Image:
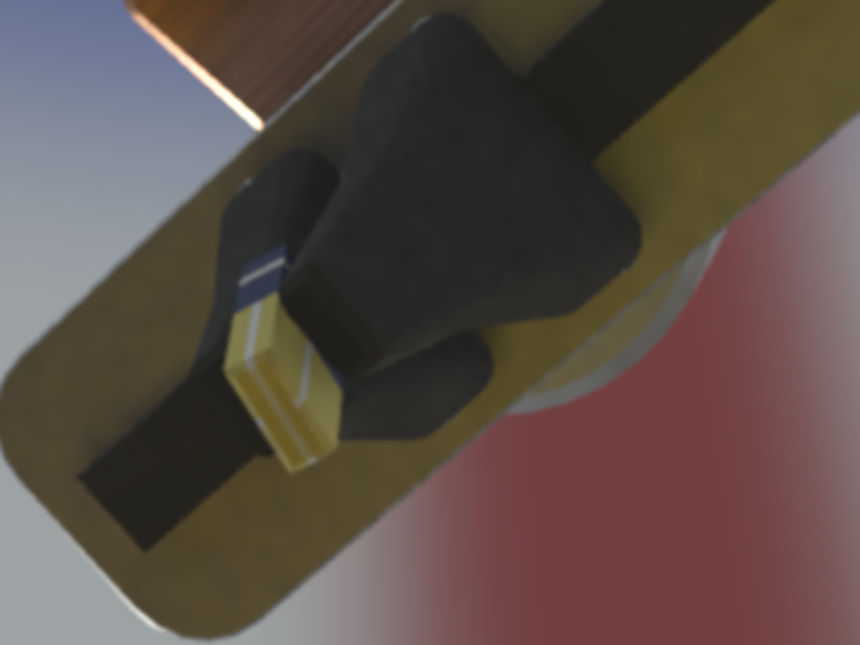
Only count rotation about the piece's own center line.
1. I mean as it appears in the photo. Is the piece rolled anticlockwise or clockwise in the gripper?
clockwise

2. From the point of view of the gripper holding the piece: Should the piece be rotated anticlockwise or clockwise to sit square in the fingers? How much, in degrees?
clockwise, 13.9°
